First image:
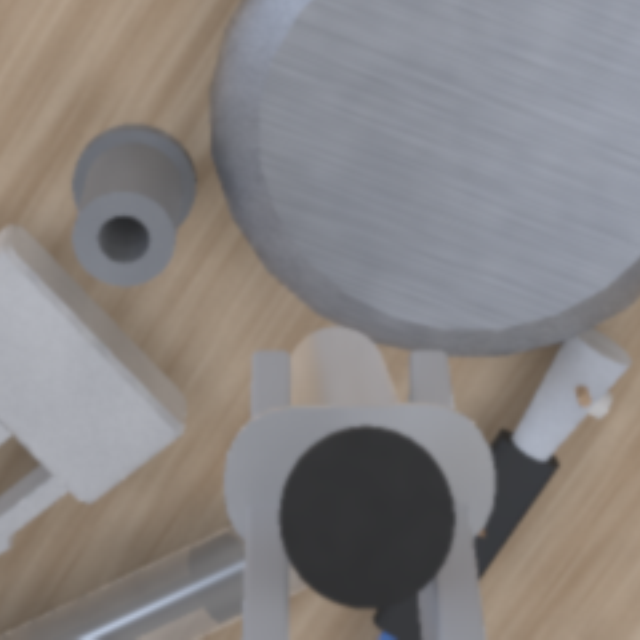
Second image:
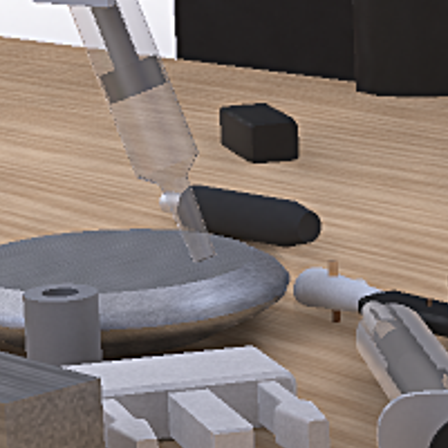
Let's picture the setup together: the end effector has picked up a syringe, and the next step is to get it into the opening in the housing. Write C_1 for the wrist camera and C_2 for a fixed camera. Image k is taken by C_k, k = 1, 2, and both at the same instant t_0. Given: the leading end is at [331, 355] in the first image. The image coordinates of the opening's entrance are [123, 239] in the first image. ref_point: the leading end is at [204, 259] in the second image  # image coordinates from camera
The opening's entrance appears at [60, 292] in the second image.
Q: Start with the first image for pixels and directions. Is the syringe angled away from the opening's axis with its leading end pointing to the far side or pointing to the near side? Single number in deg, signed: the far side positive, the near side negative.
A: 20.3
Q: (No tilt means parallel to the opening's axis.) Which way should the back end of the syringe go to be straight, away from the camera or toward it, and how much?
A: Away from the camera, 20.3 degrees.
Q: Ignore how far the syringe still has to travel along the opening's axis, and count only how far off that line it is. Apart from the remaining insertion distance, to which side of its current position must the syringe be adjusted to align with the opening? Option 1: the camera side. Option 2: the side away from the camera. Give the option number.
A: 1
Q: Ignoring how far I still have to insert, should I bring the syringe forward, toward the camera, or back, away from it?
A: I should bring it forward.
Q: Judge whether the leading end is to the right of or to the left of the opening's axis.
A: Right
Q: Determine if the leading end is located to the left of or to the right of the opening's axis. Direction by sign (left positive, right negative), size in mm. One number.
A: -30.1
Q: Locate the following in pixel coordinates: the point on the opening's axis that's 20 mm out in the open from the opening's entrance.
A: [110, 306]
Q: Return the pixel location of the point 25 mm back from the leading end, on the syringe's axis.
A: [338, 384]
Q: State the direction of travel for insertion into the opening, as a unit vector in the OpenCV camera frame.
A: [0.00, -0.27, 0.96]
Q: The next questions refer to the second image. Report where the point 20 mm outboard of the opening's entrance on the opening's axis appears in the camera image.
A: [53, 190]
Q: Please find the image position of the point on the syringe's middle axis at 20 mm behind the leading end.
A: [167, 164]
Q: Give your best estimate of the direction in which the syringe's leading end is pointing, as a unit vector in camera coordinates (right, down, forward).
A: [0.36, 0.93, -0.05]
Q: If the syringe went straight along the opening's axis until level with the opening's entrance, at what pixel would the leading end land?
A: [205, 263]
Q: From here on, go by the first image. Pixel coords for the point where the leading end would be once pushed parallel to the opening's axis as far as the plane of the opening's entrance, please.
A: [331, 352]
